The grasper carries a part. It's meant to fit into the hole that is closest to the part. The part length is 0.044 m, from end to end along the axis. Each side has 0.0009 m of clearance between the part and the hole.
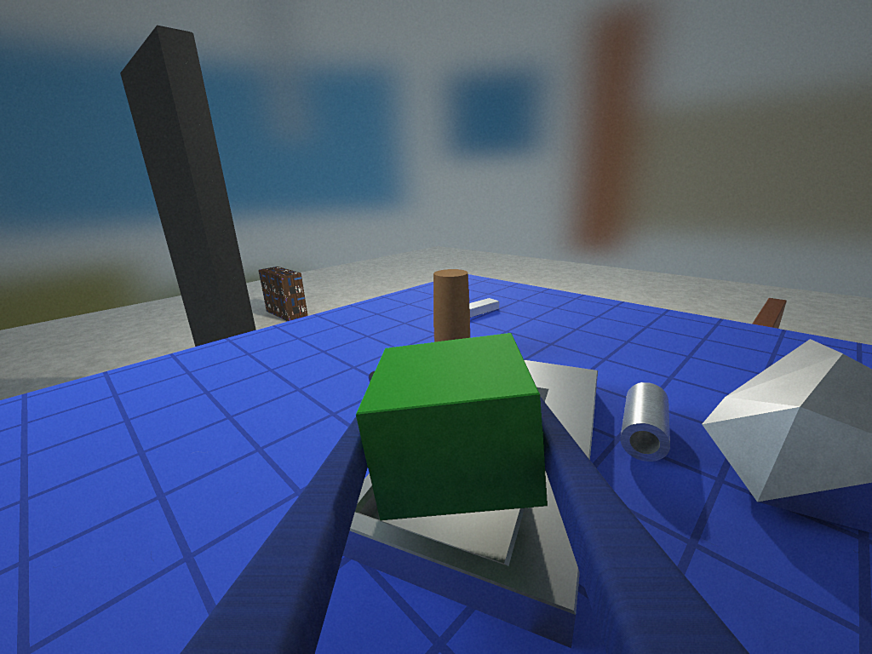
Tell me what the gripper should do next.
Swing the part's top 6.2° to the right and 2.7° nearer to the camera, pivoting on its bottom. Turn it 21.6° clockwise, as seen from its top. Move the part 3.0 mm to the left and 4.9 mm further from the camera. Then push it straight in.
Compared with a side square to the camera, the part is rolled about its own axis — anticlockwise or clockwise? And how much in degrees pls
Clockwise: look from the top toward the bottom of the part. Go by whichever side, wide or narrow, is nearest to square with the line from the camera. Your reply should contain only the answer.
clockwise, 3.8°
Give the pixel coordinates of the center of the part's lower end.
[460, 461]
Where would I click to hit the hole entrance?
[454, 478]
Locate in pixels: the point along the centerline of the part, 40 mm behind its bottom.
[448, 375]
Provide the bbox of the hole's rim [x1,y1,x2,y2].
[358, 426, 535, 559]
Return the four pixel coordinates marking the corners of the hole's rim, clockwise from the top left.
[421, 426], [535, 452], [504, 559], [358, 509]
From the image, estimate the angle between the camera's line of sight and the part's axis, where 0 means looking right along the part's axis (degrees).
53.3°
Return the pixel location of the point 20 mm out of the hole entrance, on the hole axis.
[453, 441]
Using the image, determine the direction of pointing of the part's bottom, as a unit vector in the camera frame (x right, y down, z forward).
[0.14, 0.94, 0.30]
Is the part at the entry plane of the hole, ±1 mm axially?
no
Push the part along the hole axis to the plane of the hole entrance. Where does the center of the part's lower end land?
[460, 486]
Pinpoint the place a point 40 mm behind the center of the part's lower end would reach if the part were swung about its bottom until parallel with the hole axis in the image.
[459, 376]
